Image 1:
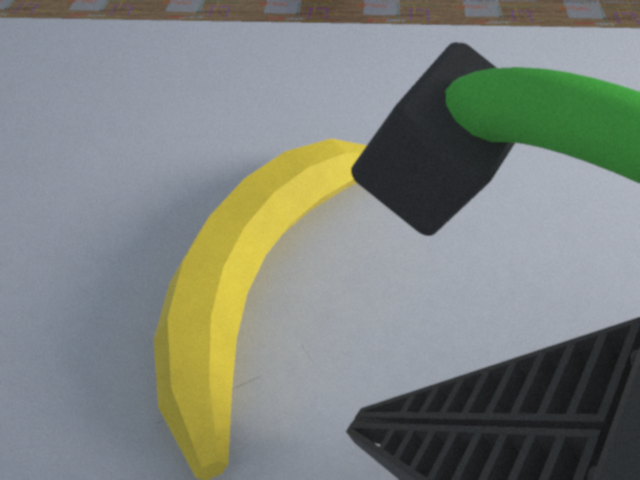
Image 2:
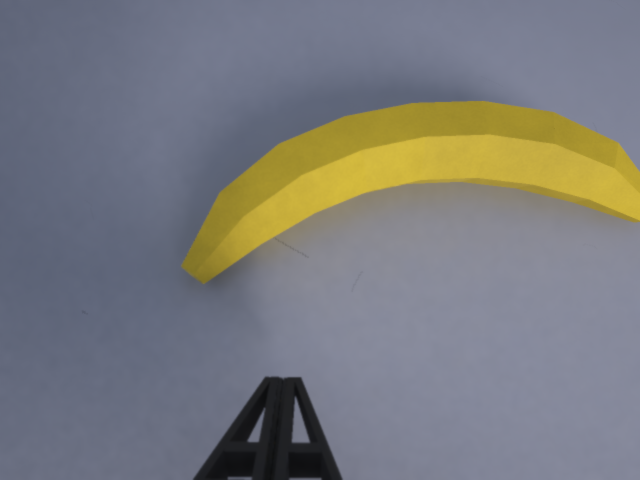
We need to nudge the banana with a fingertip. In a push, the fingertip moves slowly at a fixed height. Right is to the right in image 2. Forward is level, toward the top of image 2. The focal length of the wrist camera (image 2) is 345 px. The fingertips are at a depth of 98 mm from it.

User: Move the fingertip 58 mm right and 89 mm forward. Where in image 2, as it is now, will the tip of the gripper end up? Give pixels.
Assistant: (440, 140)

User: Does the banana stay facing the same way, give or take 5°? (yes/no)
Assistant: yes
